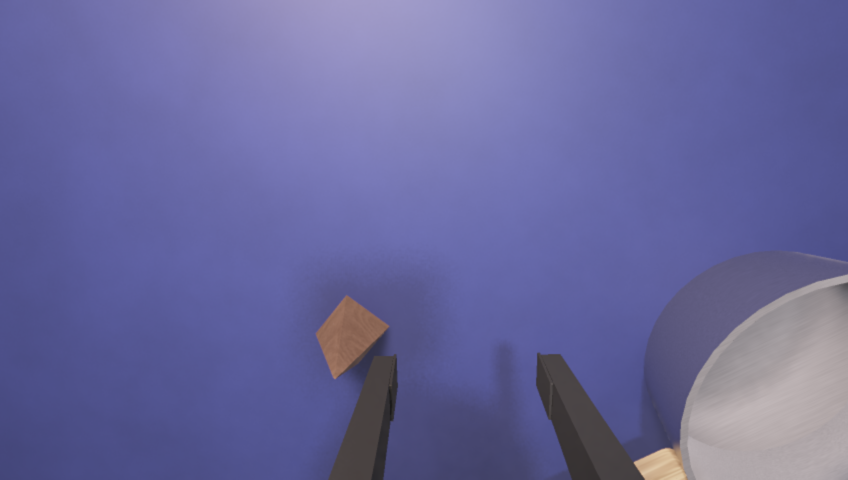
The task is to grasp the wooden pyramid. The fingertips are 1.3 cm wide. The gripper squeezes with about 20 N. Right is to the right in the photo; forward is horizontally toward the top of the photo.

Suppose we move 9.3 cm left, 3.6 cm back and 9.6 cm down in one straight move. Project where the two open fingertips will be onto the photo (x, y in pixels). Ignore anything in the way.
(245, 337) and (331, 336)

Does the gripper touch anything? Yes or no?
Yes
